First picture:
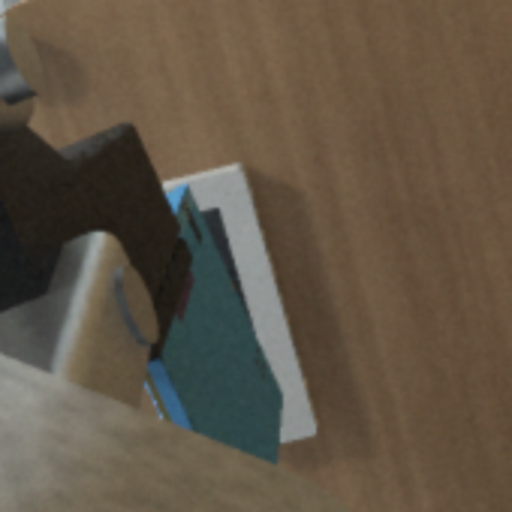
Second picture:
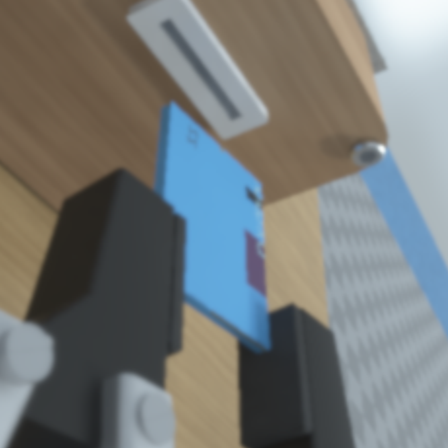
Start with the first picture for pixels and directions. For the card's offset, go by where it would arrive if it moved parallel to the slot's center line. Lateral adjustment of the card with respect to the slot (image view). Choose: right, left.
Right
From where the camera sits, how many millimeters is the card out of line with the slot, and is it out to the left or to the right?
1.6 mm, to the left
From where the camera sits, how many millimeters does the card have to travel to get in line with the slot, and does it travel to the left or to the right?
1.6 mm, to the right
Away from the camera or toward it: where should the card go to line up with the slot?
Away from it
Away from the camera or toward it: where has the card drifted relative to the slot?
Toward it
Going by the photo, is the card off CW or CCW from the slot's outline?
It's off 7.9° CCW.
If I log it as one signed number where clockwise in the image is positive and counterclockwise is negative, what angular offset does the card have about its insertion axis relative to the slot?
-7.9°
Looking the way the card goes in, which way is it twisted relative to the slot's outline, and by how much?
Counterclockwise, 7.9°
